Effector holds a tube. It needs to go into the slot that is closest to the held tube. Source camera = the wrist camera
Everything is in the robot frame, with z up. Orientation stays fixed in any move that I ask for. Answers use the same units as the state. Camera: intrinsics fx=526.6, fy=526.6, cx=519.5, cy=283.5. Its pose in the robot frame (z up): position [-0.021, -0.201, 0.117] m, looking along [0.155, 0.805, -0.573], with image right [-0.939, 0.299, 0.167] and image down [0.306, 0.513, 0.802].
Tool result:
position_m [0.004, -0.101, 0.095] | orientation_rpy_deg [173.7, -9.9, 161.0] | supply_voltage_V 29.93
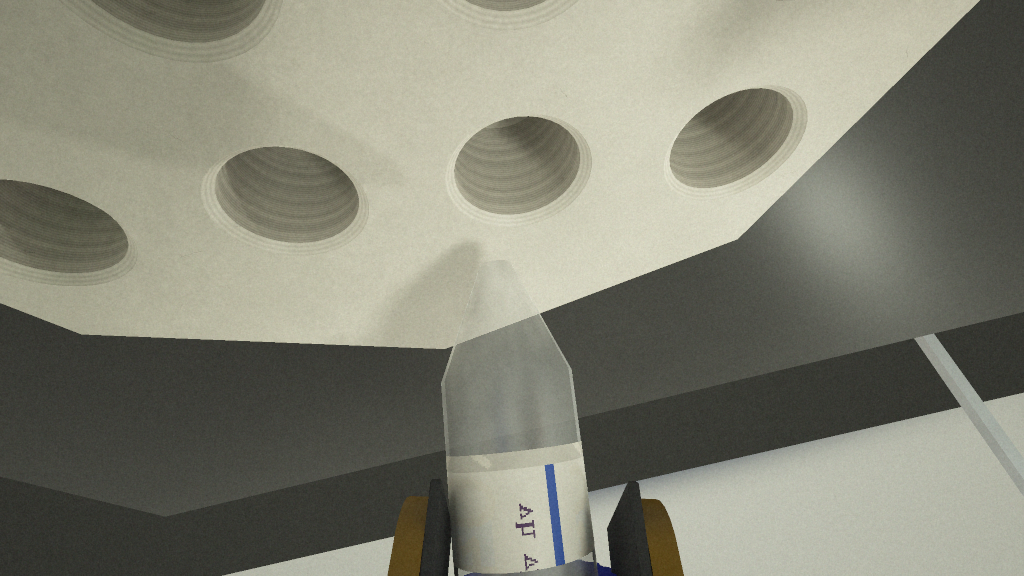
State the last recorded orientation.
[173.7, -9.9, 161.0]
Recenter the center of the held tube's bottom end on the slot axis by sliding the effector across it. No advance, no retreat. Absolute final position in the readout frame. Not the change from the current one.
[-0.006, -0.110, 0.095]
